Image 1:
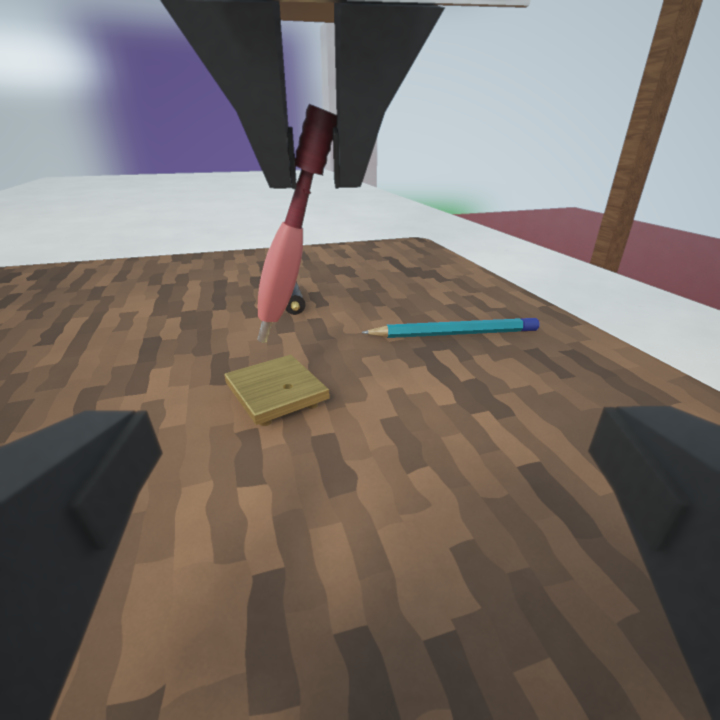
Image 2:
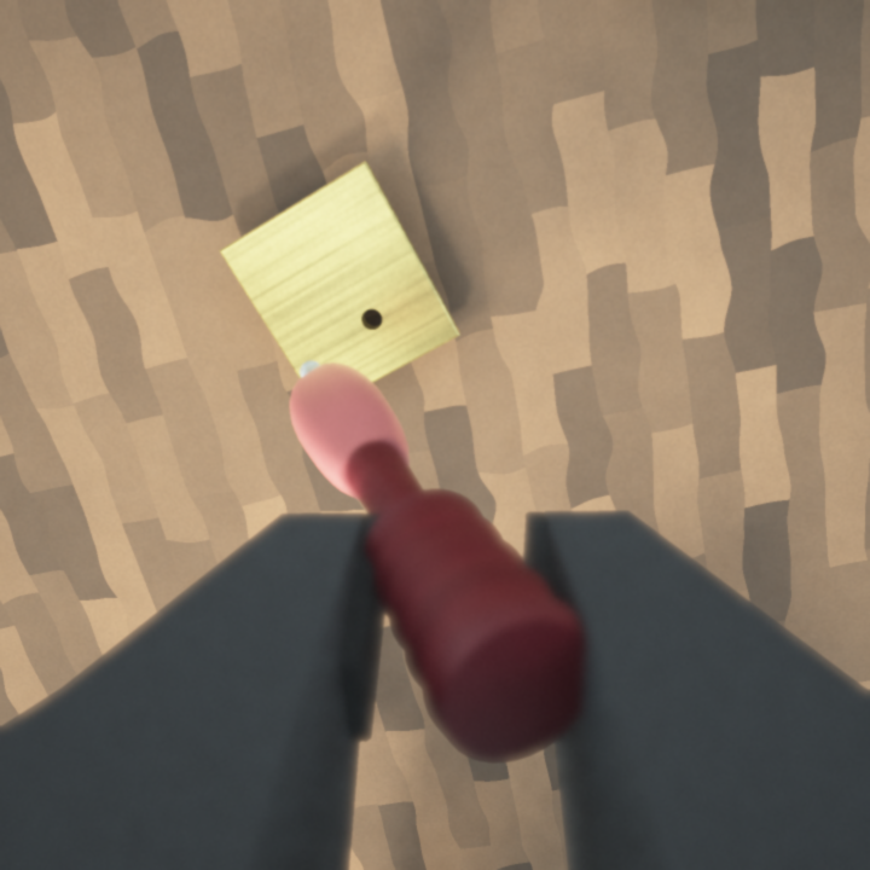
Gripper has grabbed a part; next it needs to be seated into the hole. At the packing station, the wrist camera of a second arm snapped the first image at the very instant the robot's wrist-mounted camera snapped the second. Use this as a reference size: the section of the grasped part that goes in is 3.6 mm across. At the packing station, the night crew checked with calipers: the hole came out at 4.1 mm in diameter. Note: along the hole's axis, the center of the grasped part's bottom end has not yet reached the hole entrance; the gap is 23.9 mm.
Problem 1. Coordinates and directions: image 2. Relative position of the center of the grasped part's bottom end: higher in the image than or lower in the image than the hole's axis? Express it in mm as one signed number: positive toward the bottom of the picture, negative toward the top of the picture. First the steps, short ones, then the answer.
Tip at (311, 371), hole at (371, 319)
Gap along the axis ≈ 23.9 mm
Pushed straight in, it lands at (335, 344)
Its miss has a component of 24.7 px toward the bottom of the picture
Scale that way ≈ 5.17 px/mm
Offset = 24.7 / 5.17 = 4.8 mm
Answer: 4.8
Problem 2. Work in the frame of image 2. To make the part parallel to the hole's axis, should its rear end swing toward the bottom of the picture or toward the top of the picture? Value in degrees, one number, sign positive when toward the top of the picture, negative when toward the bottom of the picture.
1
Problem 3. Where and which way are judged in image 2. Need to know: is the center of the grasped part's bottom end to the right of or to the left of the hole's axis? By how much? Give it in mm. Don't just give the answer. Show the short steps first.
Tip at (311, 371), hole at (371, 319)
Gap along the axis ≈ 23.9 mm
Pushed straight in, it lands at (335, 344)
Its miss has a component of 37.0 px to the left
Scale that way ≈ 5.16 px/mm
Offset = 37.0 / 5.16 = 7.2 mm
Answer: Left, 7.2 mm
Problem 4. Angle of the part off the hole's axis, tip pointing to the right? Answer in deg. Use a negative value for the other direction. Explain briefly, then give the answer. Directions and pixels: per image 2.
Tip at (311, 371)
50 mm back along its center line: (389, 491)
If it were straight, that would be at (198, 497)
The difference has a component of 183.9 px to the right
At about 11.01 px/mm, that's 183.9 / 11.01 = 16.7 mm
Its rear end leans asin(16.7 / 50) = 20° that way, so its tip points to the left
Answer: -20
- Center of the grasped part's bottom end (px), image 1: (262, 340)
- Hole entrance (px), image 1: (287, 386)
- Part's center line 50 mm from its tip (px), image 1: (297, 207)
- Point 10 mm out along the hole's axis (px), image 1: (285, 365)
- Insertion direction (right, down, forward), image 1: [0.00, 0.87, 0.49]
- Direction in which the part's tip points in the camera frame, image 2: [-0.31, -0.31, 0.90]
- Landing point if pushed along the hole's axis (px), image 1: (269, 393)
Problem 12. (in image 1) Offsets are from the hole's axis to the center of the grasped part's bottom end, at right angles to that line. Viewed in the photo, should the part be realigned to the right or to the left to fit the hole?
Right
